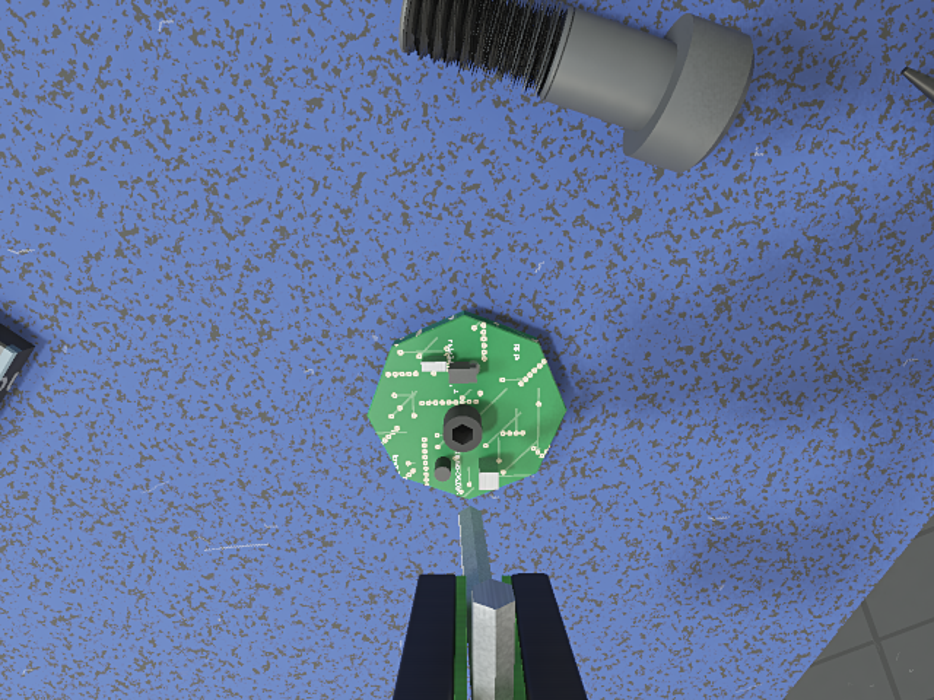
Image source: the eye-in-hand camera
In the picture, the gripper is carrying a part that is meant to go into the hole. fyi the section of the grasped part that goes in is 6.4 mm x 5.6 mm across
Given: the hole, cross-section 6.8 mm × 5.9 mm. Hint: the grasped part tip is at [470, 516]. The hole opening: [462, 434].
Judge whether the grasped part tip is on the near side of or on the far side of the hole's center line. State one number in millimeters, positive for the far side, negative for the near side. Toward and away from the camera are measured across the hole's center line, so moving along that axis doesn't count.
11.5
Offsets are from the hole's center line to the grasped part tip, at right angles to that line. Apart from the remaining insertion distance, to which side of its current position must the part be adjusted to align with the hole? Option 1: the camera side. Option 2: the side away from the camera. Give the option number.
1
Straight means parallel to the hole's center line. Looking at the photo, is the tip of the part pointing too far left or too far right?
It's pointing too far left.
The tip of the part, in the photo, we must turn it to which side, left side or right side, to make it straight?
right
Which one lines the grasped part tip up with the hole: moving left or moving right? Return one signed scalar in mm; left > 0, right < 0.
1.8
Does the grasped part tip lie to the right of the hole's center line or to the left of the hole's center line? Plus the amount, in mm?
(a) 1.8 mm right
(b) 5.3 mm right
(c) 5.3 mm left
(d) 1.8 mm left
a
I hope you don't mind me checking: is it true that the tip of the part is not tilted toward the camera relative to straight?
Yes
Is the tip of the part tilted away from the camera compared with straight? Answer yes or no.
yes
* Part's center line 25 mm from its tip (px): [477, 580]
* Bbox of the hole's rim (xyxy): [452, 424, 472, 444]
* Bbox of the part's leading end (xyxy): [459, 505, 481, 527]
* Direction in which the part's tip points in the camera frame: [-0.05, -0.18, 0.98]
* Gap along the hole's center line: 22.6 mm
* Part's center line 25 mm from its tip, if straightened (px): [471, 592]
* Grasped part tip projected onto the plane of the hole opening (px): [469, 469]
